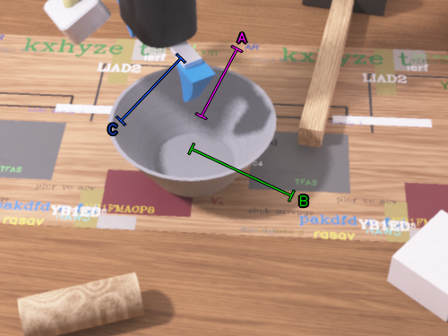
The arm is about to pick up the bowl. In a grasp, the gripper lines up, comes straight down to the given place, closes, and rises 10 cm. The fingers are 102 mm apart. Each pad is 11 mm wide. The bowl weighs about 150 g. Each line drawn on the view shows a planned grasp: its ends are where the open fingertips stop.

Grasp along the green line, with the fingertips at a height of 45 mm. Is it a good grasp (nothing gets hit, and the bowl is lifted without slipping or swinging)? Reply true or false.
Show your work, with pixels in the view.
Open fingertips: (191, 148) and (291, 195)
Way in: clear.
The fingers overlap it by 13 mm from their tips.
Width at the pads: 13 mm
Once gripped, the pads press on it about 25° from head-on.
Weight: about 150 g
Center of mass: (193, 145), 69 mm horizontally from the middle of where it's gripped
That's more twist than the pads can resist.
Answer: false
